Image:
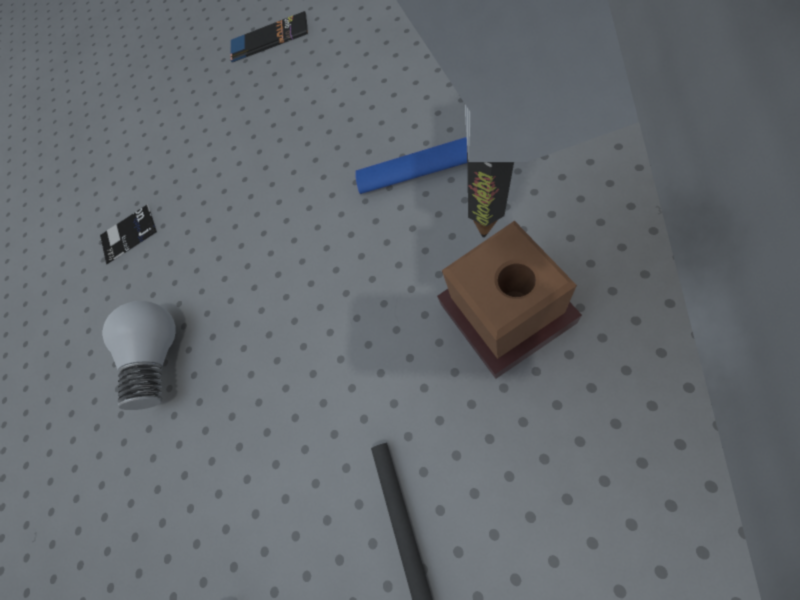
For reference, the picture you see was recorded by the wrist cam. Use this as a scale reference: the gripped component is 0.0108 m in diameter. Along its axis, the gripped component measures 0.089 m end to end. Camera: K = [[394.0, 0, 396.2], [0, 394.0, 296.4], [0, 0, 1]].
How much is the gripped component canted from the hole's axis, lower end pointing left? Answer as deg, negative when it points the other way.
+4

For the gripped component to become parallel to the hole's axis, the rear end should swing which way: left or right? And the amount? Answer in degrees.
left, 4 degrees

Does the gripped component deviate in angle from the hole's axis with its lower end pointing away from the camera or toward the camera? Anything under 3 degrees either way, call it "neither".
away

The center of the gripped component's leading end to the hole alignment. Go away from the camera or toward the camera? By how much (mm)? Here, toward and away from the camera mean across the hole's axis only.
toward, 11 mm
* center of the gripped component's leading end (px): (483, 236)
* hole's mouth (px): (516, 278)
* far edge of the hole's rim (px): (516, 262)
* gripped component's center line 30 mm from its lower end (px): (487, 186)
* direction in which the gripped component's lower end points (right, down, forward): [0.18, 0.25, 0.95]
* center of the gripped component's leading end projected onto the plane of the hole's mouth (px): (485, 250)
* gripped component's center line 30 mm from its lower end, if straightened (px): (478, 175)
